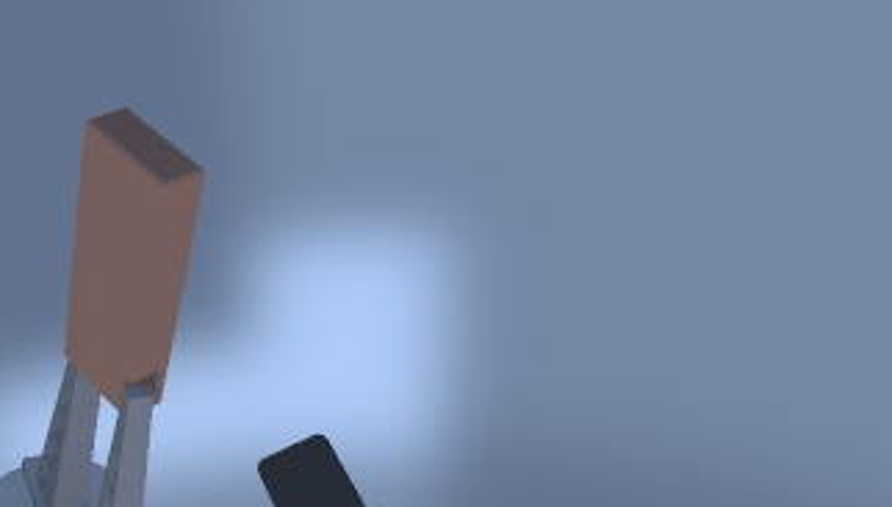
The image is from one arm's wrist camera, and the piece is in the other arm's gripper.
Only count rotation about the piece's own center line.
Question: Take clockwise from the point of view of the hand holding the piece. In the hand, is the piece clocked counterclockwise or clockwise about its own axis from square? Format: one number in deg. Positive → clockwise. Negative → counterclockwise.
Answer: +19
